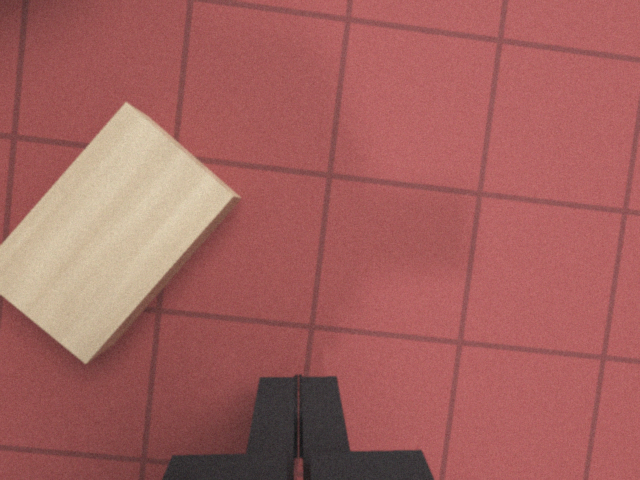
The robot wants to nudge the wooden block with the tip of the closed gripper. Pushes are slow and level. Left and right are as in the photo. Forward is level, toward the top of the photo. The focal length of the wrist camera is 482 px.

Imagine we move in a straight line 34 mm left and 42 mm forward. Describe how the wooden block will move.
It slides, and turns counterclockwise by about 20° (seen from above).

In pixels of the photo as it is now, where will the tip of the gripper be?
(159, 231)

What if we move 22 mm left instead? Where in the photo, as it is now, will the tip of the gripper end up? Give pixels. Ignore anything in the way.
(211, 396)

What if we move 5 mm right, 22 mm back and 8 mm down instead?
(315, 462)

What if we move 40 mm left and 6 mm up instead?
(130, 407)

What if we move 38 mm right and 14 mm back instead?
(447, 446)
